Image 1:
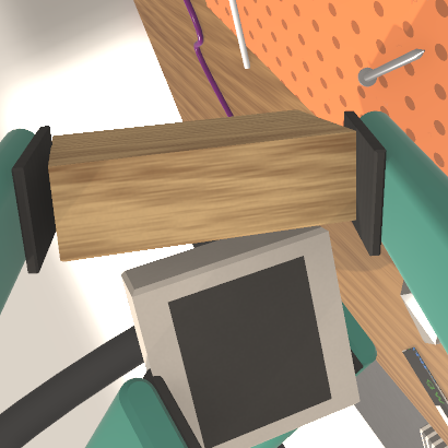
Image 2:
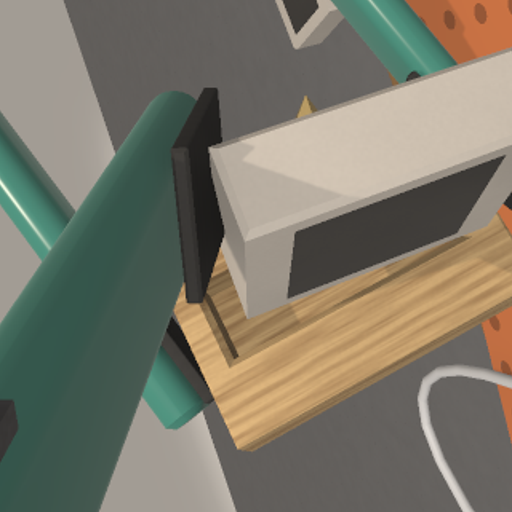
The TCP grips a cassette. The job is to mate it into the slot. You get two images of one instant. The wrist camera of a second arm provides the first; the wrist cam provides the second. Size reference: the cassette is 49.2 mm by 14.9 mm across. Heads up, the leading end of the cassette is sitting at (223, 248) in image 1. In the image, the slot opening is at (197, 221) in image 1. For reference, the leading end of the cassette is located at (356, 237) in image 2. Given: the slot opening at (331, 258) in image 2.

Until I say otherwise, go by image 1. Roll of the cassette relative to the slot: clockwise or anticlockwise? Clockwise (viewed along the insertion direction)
clockwise
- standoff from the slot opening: 8 mm

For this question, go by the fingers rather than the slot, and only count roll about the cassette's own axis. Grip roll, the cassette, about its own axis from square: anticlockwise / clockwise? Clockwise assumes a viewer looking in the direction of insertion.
anticlockwise
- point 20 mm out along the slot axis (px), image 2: (325, 234)

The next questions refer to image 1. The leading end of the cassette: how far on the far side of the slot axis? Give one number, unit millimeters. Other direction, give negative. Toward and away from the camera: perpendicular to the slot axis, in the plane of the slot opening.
1

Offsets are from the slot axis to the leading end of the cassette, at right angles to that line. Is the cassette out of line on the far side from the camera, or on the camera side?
On the far side from the camera, 1 mm.
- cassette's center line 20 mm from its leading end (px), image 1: (239, 322)
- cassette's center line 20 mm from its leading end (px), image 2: (367, 202)
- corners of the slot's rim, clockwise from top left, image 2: (196, 283), (422, 165), (462, 234), (232, 358)

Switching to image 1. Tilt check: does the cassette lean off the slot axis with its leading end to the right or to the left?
left

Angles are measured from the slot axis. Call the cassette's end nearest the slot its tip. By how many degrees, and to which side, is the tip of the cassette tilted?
8° to the left
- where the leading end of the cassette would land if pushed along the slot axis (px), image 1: (220, 218)

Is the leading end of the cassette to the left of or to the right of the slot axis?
right

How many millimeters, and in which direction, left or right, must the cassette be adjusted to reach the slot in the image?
6 mm, left
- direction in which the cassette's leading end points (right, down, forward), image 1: [-0.21, -0.95, -0.23]

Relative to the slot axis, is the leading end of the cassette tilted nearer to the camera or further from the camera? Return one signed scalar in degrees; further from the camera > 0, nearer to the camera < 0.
-1
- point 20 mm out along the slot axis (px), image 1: (204, 300)
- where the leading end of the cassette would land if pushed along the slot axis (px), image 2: (357, 246)

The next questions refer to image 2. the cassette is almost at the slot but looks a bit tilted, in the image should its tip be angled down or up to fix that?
its tip should be angled up.

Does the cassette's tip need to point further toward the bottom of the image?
No
